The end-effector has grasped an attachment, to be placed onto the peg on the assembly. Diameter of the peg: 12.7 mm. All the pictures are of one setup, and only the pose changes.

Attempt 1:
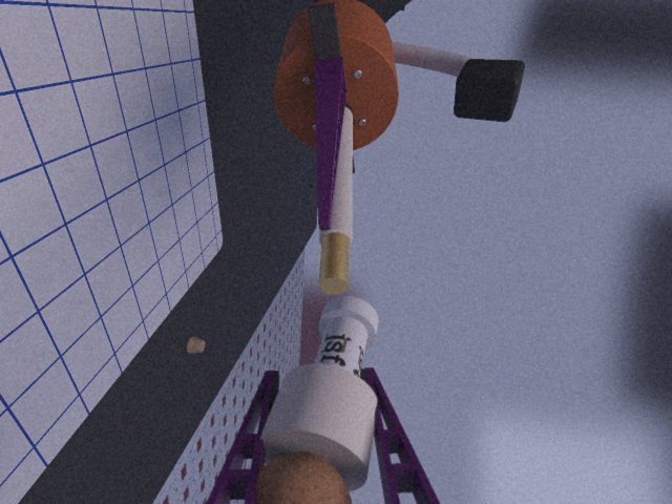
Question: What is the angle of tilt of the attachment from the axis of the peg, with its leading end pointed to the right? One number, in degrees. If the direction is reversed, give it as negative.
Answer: 11
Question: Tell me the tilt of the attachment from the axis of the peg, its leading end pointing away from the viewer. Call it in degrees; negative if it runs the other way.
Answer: 18
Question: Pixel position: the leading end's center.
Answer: [350, 317]
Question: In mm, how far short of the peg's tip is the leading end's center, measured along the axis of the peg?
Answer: 14.3 mm

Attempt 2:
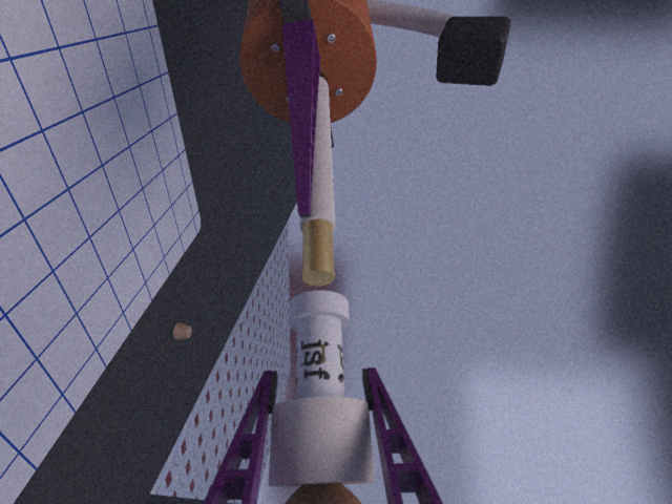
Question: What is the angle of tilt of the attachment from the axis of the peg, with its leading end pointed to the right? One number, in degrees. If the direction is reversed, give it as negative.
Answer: 0
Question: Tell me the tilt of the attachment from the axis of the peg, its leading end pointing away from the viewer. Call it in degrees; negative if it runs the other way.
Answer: 0
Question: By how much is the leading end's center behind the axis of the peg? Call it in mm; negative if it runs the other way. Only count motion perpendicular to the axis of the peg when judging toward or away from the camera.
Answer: 0.0
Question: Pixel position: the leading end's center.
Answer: [318, 303]
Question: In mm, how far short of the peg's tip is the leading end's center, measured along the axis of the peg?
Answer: 11.0 mm

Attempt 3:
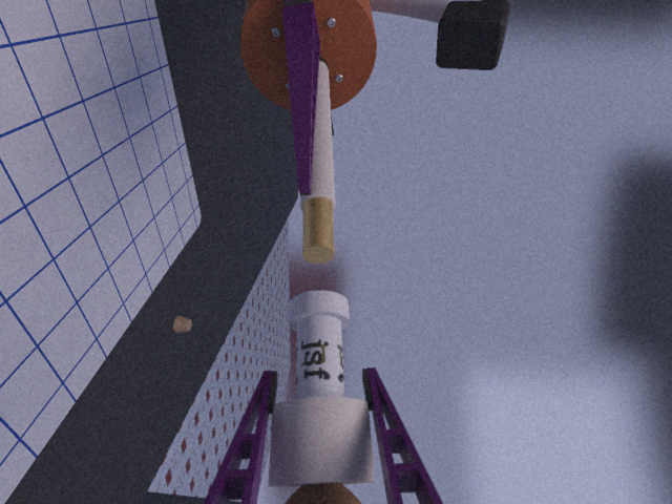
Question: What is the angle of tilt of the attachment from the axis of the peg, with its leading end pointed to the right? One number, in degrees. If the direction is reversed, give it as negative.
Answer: 0
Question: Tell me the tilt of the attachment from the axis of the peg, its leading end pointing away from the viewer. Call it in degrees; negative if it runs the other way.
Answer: 0
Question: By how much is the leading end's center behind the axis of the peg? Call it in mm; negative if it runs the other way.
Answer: 4.7
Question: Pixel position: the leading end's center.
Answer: [318, 303]
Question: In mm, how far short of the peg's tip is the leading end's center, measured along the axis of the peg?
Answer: 18.9 mm

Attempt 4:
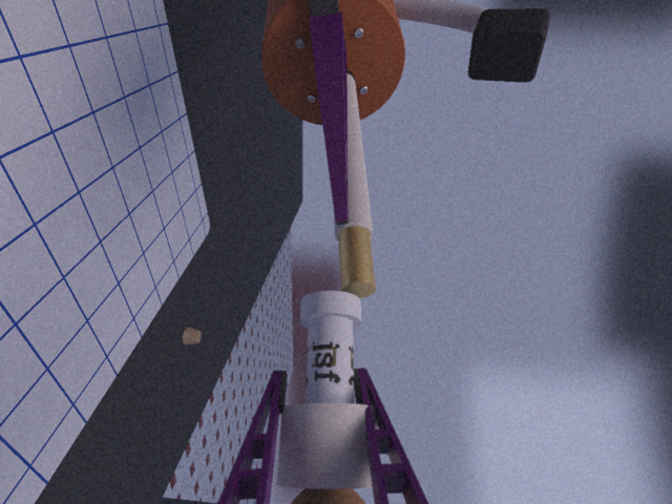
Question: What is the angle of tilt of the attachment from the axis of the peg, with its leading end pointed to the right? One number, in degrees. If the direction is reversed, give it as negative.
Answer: 3
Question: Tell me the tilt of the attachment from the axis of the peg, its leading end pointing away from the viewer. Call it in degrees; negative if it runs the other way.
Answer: -5
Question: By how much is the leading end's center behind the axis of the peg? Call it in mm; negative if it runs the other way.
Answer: 4.6
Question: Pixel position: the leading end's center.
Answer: [330, 301]
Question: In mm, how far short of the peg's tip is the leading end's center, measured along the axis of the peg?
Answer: 1.6 mm

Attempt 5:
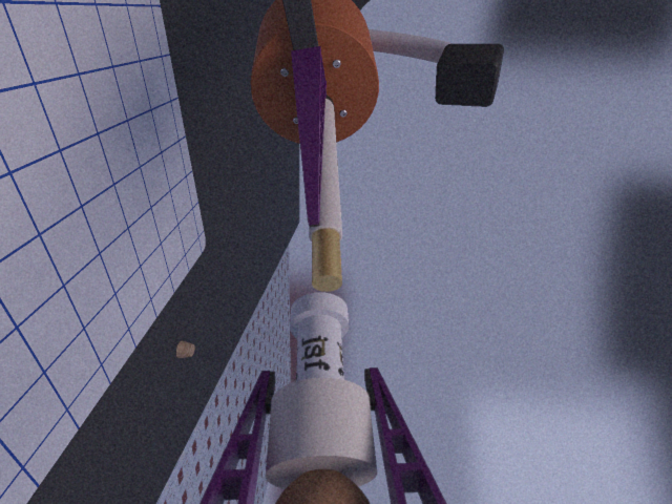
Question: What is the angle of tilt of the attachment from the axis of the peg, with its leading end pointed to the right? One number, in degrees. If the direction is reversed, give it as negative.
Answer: 0
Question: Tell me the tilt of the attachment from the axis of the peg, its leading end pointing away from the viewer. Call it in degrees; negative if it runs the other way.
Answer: 10
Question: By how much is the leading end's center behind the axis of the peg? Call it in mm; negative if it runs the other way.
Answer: -0.1
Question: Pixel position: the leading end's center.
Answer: [319, 310]
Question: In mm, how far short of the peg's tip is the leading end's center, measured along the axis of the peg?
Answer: 12.4 mm

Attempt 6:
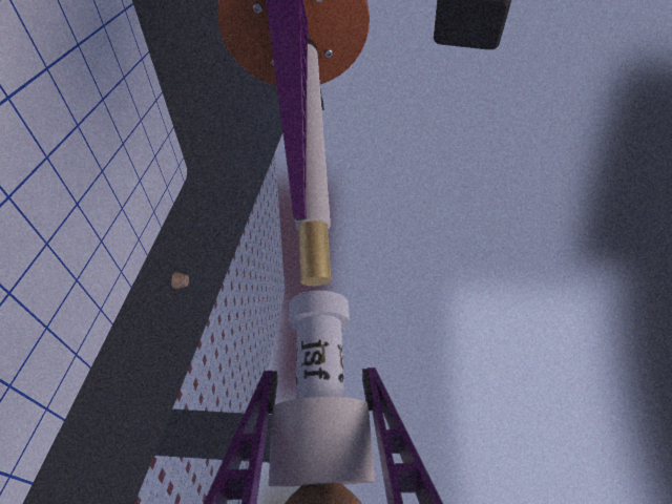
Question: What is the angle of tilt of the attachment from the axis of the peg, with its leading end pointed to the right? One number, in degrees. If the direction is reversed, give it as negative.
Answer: 2
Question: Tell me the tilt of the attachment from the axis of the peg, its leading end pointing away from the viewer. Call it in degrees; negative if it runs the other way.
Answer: 12
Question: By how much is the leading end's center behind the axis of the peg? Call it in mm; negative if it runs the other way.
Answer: -9.8
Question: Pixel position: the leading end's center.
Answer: [318, 303]
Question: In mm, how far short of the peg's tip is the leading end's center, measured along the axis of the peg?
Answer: 11.8 mm

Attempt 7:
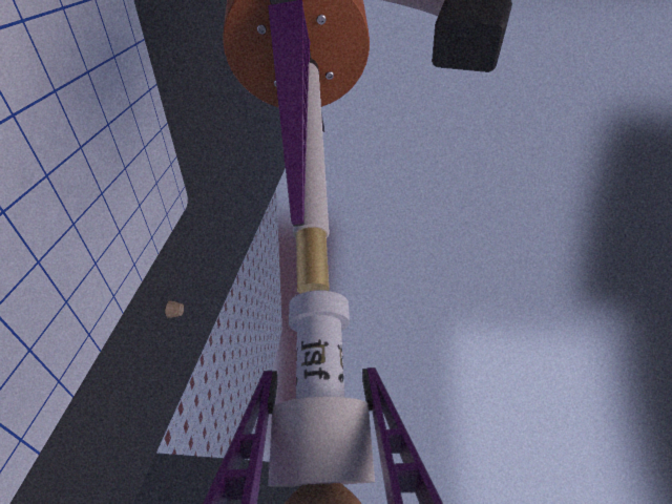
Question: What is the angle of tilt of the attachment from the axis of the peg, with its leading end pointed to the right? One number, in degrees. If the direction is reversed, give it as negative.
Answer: 2
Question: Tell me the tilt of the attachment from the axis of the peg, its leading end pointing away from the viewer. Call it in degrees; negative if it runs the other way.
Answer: 6
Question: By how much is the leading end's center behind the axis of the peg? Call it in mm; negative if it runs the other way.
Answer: -2.6
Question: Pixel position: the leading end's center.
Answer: [318, 303]
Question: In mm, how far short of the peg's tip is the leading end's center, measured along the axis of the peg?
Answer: 6.9 mm

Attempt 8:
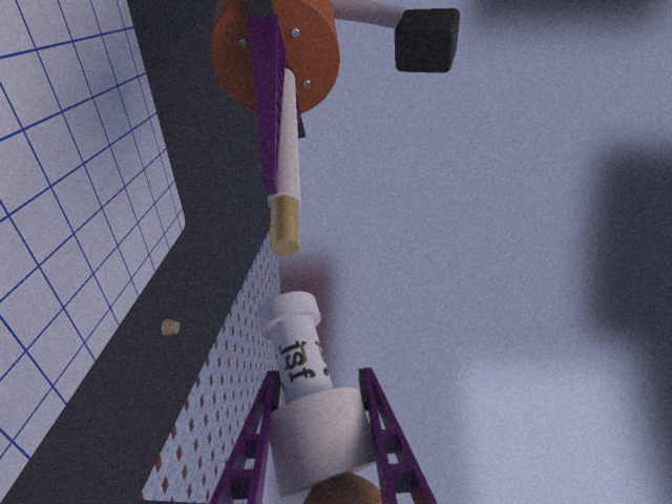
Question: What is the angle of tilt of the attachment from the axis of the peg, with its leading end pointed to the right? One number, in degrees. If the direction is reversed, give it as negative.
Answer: -12
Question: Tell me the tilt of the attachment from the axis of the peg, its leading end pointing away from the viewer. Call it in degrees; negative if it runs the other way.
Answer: 2
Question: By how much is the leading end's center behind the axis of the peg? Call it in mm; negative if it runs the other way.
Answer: -5.3
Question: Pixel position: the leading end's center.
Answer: [286, 306]
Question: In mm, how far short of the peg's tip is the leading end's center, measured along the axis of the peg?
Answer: 30.7 mm
